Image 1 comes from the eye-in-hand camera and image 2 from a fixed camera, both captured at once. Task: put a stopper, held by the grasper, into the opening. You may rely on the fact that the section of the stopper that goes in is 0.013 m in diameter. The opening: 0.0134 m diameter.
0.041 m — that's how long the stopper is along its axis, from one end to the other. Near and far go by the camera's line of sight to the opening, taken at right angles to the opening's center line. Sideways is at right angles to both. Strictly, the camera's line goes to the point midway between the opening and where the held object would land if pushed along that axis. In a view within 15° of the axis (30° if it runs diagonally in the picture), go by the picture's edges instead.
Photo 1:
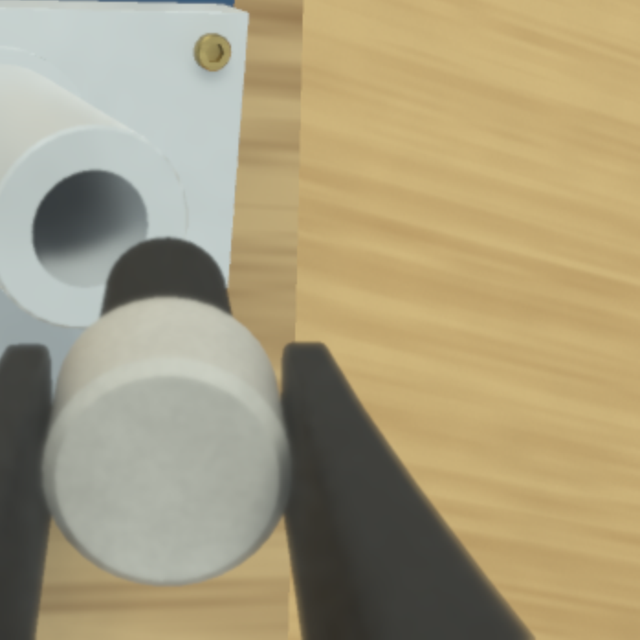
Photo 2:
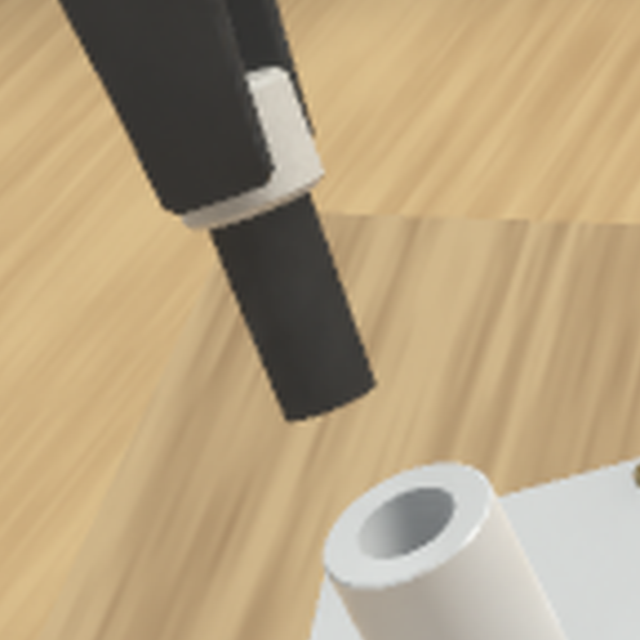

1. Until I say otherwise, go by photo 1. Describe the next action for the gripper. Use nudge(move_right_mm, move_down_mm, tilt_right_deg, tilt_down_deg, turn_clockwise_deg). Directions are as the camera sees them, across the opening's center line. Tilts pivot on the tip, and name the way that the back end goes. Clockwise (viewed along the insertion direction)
nudge(-1.0, -1.2, 20, 0, 0)
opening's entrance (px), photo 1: (90, 229)
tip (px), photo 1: (165, 295)
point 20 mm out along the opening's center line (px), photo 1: (153, 282)
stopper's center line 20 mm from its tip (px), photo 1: (166, 371)
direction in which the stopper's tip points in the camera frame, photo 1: [-0.01, -0.27, 0.96]
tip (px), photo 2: (330, 401)
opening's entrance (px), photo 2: (406, 522)
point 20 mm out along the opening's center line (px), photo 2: (343, 400)
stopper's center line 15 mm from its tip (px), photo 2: (288, 288)
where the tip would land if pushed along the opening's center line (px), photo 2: (396, 530)
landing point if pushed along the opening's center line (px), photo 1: (99, 238)
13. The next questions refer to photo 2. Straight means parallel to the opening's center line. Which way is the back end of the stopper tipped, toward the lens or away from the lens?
Away from the lens
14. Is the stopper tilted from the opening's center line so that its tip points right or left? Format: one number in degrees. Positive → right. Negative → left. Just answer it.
-6
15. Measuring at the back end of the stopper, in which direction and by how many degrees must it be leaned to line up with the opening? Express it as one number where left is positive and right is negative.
+6°
